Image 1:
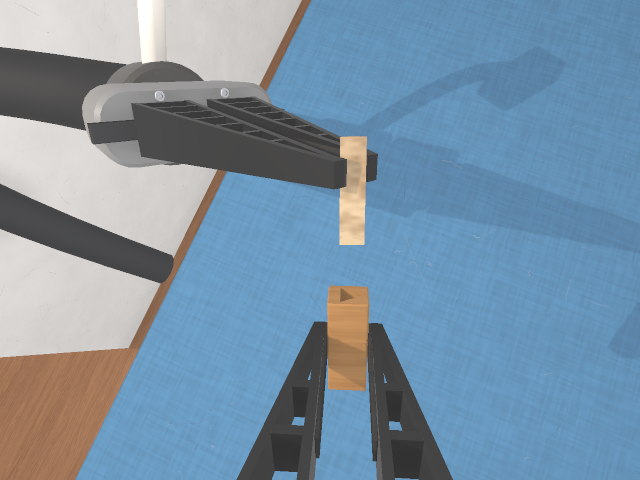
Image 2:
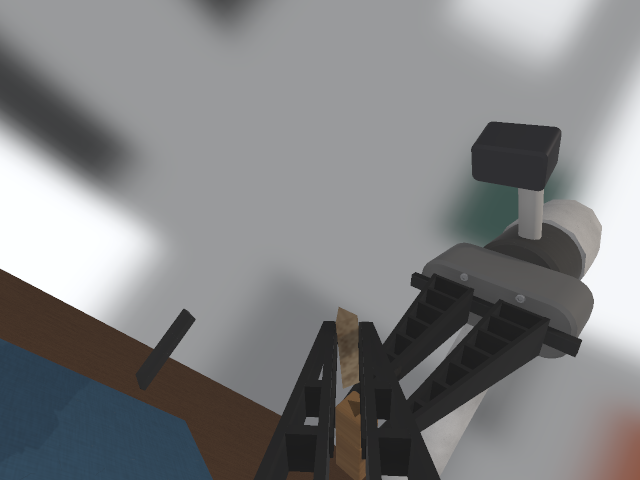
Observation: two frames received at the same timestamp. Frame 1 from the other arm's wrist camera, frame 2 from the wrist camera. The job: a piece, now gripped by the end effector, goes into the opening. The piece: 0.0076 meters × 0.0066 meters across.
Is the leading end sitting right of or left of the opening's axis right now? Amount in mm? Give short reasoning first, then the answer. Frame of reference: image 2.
Leading end at (350, 380), opening at (357, 407)
Gap along the axis ≈ 16.7 mm
Pushed straight in, it lands at (349, 412)
Its miss has a component of 7.7 px left
Scale that way ≈ 2.59 px/mm
Offset = 7.7 / 2.59 = 3.0 mm
=> left, 3.0 mm
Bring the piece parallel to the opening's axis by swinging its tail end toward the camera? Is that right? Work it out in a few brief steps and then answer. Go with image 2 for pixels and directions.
If it were straight, the piece would be seen about 44° from end-on
It's seen about 38° from end-on
Its tail end leans 44 - 38 = 6° toward the camera, so its leading end points away from the camera
=> no
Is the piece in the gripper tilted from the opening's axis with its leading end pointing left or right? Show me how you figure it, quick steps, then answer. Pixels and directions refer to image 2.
Leading end at (350, 380)
30 mm back along its center line: (344, 320)
If it were straight, that would be at (351, 314)
The difference has a component of 6.6 px left
At about 3.05 px/mm, that's 6.6 / 3.05 = 2.2 mm
Its tail end leans asin(2.2 / 30) = 4° that way, so its leading end points right
=> right
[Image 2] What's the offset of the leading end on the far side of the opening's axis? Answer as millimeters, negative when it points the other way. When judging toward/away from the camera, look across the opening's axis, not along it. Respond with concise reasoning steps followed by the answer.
Image 2: leading end at (350, 380), opening at (357, 407)
Image 1: leading end at (351, 242), opening at (348, 294)
Let g be the gap along the axis, d the offset away from image 2's camera, and s the offset to the right in image 2
s ≈ -3.0 mm
In image 2 it looks 8.8 mm out along the axis: 0.65 g + 0.76 d + 0.01 s = 8.8
In image 1 it looks 16.2 mm out along the axis: 0.85 g - 0.41 d - 0.33 s = 16.2
Solving: g = 16.6 mm, d = -2.6 mm
=> -2.6
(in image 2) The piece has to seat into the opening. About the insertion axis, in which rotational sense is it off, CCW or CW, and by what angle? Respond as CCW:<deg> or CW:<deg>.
CW:26
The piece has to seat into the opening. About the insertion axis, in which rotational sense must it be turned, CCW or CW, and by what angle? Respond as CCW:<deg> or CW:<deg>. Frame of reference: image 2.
CCW:26
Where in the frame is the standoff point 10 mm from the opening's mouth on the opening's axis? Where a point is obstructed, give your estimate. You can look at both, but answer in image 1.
(348, 267)
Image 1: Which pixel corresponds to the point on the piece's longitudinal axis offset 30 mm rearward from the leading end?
(352, 144)
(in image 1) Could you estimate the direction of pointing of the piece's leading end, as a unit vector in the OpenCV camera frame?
[0.01, 0.95, 0.30]
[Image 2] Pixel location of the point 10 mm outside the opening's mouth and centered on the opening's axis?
(357, 388)
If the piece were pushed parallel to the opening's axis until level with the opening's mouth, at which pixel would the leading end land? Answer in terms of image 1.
(350, 288)
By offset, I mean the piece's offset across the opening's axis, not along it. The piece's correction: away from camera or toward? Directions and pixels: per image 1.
Toward the camera.
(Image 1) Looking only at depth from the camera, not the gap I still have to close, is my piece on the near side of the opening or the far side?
It's on the far side.
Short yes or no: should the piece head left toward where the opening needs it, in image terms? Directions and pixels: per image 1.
Yes
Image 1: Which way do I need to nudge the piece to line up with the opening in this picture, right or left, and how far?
Left, 0.7 mm
